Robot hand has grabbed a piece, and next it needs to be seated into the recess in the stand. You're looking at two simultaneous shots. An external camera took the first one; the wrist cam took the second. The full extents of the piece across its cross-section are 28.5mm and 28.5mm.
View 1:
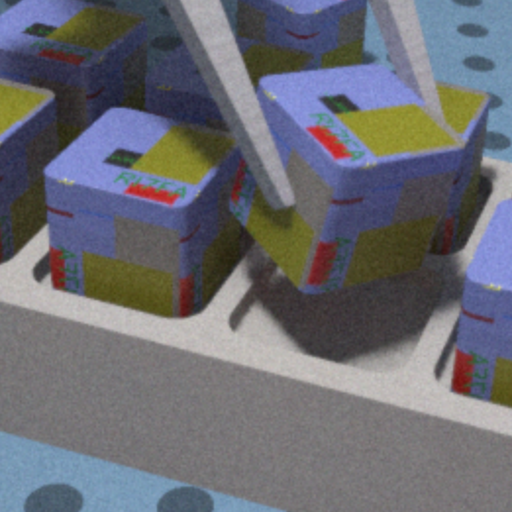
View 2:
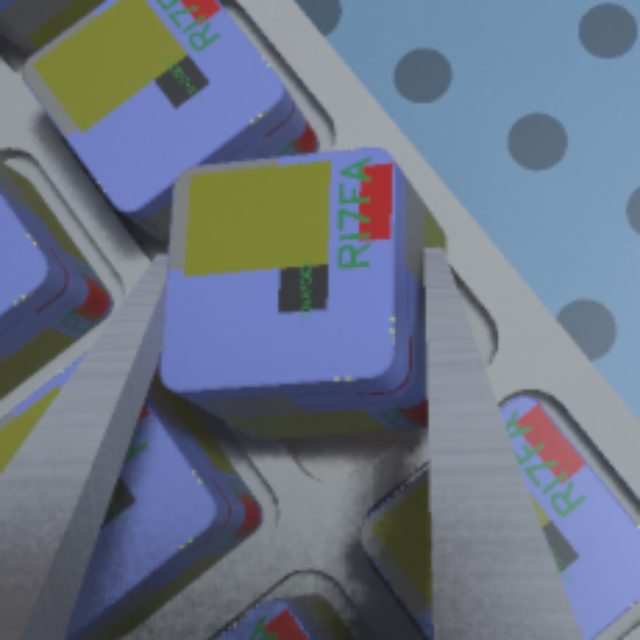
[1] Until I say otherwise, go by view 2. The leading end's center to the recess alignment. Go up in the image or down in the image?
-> Up

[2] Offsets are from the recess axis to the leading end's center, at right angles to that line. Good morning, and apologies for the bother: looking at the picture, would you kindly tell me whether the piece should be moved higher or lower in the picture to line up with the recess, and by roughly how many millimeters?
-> Higher, by 2.6 mm

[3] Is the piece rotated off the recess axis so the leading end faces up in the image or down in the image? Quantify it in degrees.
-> Down, 7°

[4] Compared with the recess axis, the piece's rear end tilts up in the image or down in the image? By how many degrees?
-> Up, 7°

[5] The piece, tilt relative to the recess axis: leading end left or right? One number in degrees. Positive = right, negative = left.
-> 8

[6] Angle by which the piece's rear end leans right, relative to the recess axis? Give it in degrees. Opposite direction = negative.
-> -8
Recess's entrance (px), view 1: (340, 301)
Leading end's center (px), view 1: (327, 235)
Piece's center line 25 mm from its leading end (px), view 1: (360, 124)
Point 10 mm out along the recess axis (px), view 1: (343, 259)
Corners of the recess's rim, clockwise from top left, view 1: (288, 233), (452, 273), (400, 379), (217, 331)
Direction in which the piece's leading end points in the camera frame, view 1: [-0.29, 0.80, 0.52]
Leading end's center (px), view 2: (346, 329)
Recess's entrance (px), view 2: (347, 327)
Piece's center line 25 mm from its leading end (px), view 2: (285, 273)
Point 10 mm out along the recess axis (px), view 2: (335, 316)
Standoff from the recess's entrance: 14.6 mm
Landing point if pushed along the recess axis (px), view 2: (363, 345)
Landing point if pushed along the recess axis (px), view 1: (322, 297)

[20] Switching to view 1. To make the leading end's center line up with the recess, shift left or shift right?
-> Right

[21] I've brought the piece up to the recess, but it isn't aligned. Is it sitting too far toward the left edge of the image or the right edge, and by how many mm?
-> The left edge, 3.4 mm
